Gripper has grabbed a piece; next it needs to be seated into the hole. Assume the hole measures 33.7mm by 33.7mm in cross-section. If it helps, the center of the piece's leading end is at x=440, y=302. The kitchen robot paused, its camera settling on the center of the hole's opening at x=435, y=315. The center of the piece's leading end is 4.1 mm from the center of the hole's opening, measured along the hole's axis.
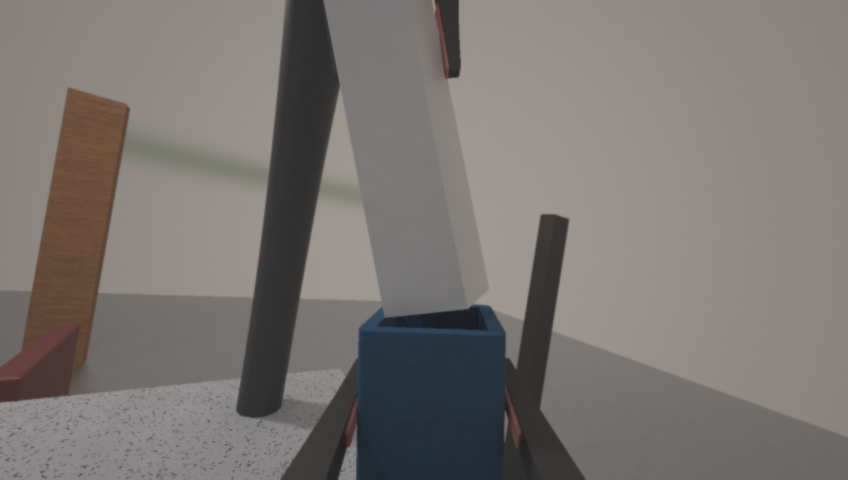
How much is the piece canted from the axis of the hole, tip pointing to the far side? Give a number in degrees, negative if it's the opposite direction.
-1
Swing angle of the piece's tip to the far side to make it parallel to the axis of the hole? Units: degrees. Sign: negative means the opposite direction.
1
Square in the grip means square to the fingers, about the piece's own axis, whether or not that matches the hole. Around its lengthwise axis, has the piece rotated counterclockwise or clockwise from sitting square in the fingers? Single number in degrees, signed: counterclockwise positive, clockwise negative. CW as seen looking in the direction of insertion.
-27
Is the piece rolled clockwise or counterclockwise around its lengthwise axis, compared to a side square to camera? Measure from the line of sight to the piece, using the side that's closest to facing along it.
clockwise
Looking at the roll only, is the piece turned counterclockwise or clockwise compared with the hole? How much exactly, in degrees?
19 degrees clockwise
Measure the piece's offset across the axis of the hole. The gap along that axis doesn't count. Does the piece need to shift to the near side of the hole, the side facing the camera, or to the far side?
near
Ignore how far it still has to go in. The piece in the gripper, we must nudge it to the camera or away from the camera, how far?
To the camera, 3.0 mm.
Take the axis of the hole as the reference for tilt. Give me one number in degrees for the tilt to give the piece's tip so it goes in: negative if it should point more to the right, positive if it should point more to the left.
+12°
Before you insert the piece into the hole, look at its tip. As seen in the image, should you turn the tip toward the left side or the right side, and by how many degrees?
The left side, 12 degrees
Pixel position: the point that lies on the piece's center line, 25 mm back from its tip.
x=427, y=234
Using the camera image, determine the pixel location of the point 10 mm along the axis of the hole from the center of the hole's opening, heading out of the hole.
x=435, y=287
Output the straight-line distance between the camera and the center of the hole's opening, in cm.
11.4 cm
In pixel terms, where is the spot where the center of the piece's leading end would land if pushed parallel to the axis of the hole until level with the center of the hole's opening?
x=440, y=313
